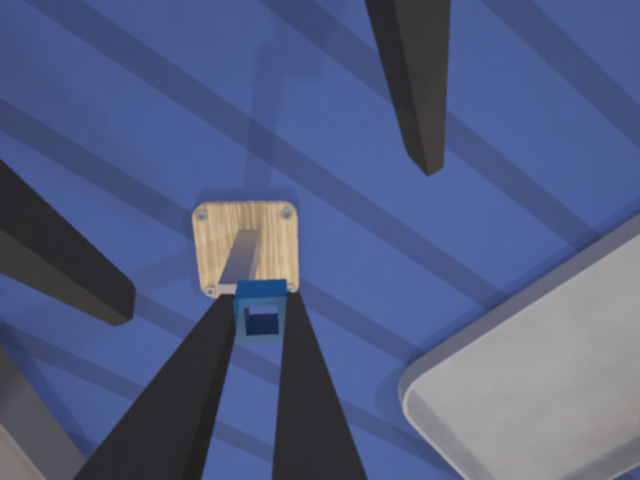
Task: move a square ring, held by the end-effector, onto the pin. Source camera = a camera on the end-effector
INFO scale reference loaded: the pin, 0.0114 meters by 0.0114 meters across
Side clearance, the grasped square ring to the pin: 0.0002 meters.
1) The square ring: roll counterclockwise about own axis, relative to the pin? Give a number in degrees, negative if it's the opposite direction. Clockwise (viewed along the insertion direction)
0

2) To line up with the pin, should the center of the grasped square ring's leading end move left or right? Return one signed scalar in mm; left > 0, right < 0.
11.7

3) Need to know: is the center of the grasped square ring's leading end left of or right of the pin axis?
Right

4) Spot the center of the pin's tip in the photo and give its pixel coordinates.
(233, 297)

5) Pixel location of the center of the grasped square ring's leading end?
(263, 300)

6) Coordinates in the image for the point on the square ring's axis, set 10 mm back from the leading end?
(262, 314)

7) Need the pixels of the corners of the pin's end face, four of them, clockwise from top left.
(217, 284), (247, 283), (249, 309), (220, 310)

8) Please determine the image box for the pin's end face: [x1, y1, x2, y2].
[217, 283, 249, 310]

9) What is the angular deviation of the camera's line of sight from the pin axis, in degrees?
31 deg

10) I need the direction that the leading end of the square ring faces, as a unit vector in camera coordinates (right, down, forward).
[-0.08, -0.37, 0.93]

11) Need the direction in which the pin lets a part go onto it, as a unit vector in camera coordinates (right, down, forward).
[-0.06, -0.37, 0.93]

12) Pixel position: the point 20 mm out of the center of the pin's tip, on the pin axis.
(225, 326)

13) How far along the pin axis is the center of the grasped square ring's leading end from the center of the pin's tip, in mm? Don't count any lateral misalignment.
1.3 mm

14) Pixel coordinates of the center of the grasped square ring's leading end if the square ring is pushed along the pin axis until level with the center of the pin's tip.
(263, 298)

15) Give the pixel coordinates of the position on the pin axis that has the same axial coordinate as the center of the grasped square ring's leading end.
(233, 299)
